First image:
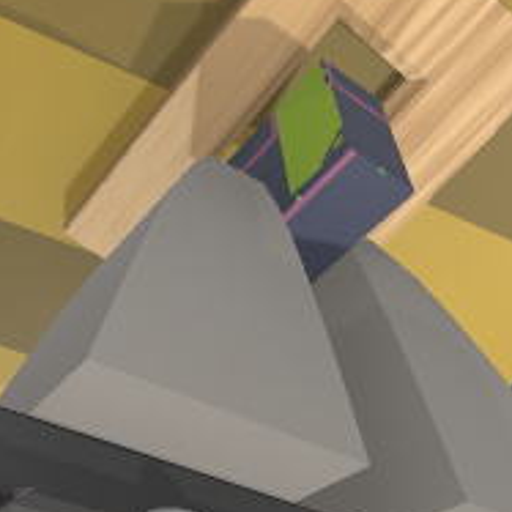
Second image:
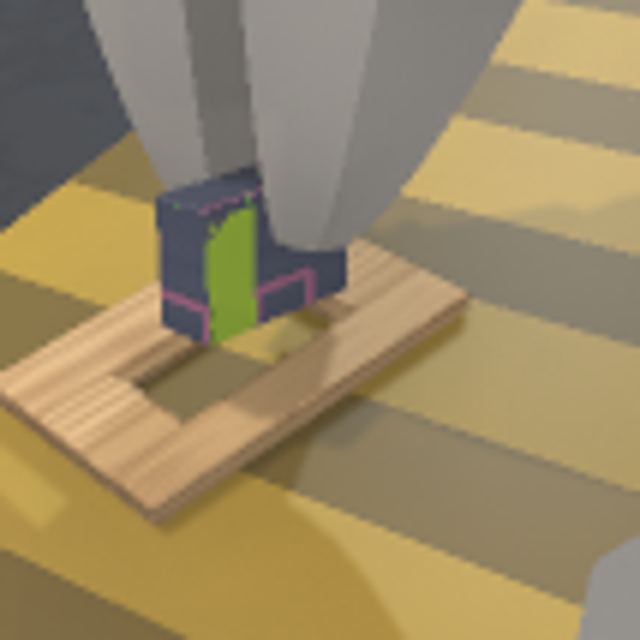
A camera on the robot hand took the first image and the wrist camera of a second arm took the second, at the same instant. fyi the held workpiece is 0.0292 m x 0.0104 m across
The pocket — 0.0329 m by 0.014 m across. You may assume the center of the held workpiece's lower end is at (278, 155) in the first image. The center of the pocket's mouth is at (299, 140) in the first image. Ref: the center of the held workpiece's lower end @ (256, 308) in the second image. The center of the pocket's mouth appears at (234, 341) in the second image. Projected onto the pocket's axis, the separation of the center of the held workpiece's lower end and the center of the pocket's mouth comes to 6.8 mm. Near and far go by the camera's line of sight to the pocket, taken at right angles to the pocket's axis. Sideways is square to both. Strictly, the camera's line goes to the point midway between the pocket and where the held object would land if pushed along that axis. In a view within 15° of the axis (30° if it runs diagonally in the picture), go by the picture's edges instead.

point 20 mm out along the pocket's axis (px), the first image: (327, 194)
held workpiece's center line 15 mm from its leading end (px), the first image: (290, 224)
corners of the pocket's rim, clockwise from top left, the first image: (341, 20), (410, 82), (262, 245), (192, 195)
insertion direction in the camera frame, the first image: [-0.09, -0.47, 0.88]
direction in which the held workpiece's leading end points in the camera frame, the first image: [-0.05, -0.68, 0.74]
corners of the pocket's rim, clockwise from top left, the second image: (126, 373), (280, 277), (340, 310), (184, 413)
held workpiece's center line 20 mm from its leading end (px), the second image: (254, 181)
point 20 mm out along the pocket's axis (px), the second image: (221, 234)
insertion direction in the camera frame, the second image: [0.12, 0.73, 0.68]
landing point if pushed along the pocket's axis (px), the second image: (260, 343)
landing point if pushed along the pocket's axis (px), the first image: (271, 138)
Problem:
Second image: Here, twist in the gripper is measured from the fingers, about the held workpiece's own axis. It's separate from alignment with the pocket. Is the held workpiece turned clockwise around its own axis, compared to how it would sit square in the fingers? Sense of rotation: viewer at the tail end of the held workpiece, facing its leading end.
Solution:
yes
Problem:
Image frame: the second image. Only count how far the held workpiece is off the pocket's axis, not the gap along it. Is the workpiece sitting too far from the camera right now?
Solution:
No
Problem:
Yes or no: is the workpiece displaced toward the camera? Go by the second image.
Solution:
Yes
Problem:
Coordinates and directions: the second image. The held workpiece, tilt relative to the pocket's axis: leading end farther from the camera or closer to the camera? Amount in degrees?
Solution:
closer, 13°
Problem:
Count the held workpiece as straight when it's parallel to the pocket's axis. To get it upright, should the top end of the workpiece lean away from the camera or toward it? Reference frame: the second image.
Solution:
toward
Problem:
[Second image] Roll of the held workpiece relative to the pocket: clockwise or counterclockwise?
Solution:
counterclockwise
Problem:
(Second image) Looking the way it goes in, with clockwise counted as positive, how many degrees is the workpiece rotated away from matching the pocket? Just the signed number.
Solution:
-3
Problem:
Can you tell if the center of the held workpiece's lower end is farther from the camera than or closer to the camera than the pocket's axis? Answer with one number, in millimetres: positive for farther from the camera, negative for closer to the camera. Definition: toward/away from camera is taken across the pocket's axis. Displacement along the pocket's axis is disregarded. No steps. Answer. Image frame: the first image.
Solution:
-2.2
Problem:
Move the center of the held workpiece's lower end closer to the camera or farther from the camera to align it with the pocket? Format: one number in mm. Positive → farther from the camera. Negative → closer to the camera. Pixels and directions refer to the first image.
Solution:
2.2
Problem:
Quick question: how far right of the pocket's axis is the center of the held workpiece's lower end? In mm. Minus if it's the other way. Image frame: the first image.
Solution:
-3.5
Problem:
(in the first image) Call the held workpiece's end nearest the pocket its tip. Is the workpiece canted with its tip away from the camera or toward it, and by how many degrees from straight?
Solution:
Tip toward the camera, 12°
